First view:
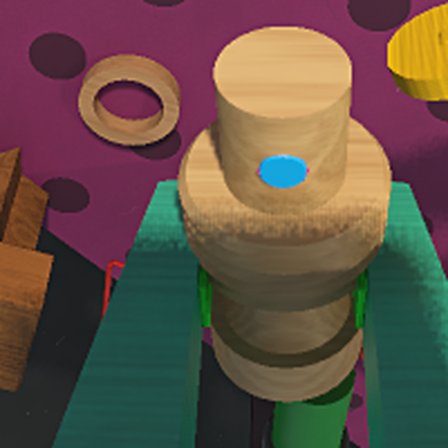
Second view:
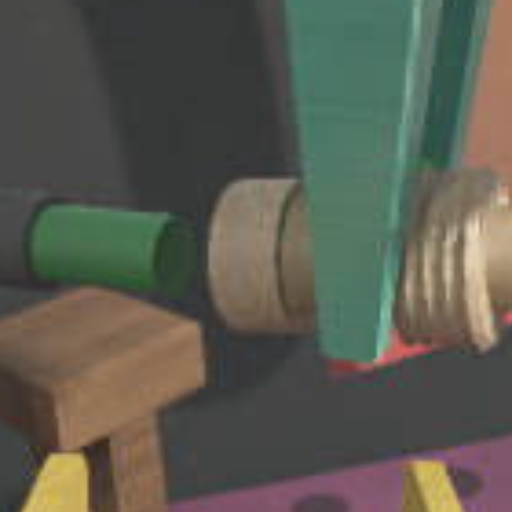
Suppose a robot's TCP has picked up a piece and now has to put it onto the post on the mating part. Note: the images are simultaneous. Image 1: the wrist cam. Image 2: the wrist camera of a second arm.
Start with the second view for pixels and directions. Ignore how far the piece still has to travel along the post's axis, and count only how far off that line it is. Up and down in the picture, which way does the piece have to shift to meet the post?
Down

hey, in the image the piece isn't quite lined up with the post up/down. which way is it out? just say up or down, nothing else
up

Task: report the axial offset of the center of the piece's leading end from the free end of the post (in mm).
8 mm

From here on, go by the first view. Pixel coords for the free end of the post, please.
(317, 372)

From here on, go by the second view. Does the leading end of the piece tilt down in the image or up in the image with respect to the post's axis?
Down

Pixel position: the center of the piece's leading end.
(240, 255)

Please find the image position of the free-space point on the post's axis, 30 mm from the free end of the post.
(371, 278)

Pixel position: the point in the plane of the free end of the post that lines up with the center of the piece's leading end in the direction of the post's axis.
(192, 250)

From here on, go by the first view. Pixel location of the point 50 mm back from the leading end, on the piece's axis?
(282, 76)

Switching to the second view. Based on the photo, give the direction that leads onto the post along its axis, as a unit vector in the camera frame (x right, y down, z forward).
[-0.88, -0.09, 0.46]

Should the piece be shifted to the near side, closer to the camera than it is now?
Yes

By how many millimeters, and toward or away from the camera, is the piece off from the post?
5 mm away from the camera.

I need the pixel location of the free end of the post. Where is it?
(174, 256)

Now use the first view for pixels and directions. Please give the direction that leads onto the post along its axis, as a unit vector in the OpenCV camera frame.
[-0.06, 0.67, 0.74]

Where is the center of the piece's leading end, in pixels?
(287, 336)

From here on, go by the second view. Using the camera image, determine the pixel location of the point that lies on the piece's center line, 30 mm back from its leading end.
(447, 257)

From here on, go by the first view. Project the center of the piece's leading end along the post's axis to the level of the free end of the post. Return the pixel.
(284, 366)

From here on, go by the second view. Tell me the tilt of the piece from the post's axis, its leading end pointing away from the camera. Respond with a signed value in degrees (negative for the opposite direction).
-2

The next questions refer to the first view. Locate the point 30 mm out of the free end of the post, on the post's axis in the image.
(338, 243)
